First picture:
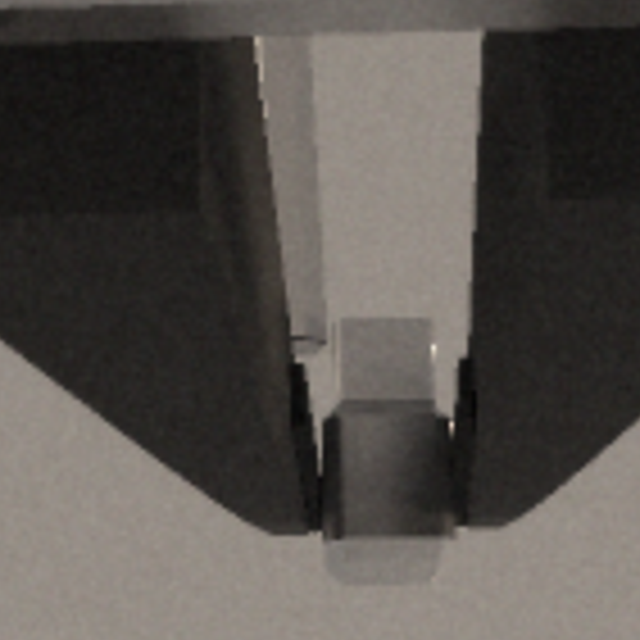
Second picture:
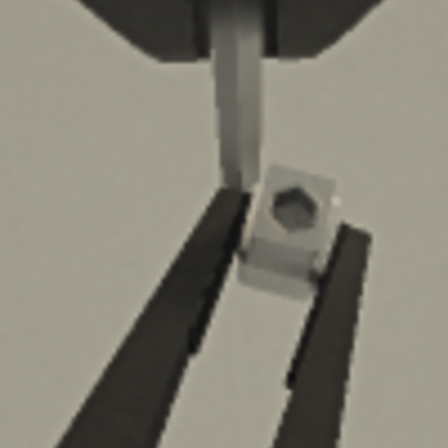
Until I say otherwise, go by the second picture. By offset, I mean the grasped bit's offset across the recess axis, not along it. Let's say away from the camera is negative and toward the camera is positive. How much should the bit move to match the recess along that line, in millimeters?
+4.0 mm
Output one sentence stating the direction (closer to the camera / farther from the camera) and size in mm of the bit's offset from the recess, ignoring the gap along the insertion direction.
The bit is 4.0 mm farther from the camera.
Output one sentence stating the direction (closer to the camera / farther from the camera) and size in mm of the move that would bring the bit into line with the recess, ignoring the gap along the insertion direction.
Move it 4.0 mm closer to the camera.
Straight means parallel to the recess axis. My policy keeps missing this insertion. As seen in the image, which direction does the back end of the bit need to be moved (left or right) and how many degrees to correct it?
Right, 2 degrees
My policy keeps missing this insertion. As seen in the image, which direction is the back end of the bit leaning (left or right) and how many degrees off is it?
Left, 2 degrees
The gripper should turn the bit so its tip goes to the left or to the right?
So the tip goes to the left.
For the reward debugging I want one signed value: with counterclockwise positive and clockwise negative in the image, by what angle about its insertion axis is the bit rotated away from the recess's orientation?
17°
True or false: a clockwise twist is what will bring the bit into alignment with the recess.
True
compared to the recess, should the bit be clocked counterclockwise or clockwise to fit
clockwise
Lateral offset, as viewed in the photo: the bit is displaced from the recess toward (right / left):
Left
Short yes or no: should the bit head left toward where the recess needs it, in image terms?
No
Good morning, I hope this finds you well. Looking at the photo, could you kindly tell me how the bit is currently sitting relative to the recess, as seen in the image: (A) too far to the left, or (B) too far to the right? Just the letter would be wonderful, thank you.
A
